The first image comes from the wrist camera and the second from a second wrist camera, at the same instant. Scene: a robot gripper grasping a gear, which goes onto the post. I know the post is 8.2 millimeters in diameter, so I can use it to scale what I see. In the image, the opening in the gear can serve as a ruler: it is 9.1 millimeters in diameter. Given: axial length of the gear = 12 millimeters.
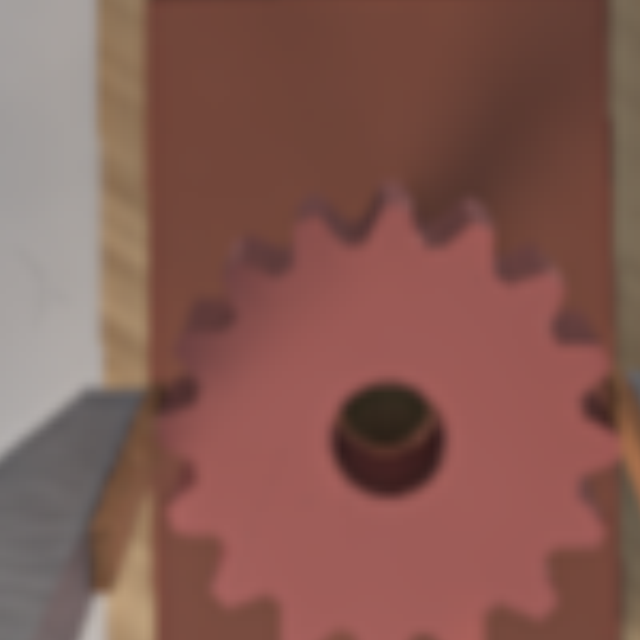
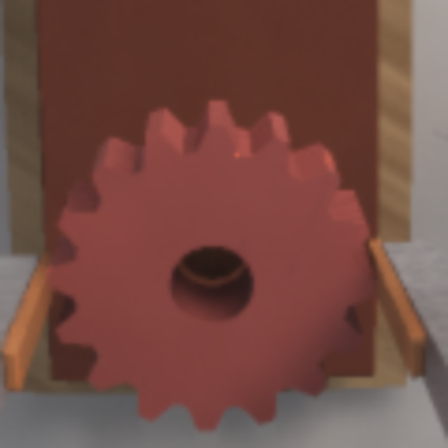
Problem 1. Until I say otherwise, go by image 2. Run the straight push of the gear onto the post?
Yes. It's lined up and straight, so slide it straight on.
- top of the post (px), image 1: (384, 398)
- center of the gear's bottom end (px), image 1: (385, 396)
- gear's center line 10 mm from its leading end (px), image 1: (387, 431)
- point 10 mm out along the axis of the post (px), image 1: (385, 433)
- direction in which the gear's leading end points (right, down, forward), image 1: [0.02, 0.02, 1.00]
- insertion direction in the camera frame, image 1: [0.03, 0.02, 1.00]
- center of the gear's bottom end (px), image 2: (211, 249)
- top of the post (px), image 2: (212, 246)
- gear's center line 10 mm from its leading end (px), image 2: (212, 277)
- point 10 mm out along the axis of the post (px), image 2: (213, 275)
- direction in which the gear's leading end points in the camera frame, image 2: [0.03, -0.05, 1.00]
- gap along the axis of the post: 0 mm
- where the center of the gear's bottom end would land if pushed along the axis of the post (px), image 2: (211, 248)
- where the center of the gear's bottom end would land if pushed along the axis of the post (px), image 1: (385, 396)
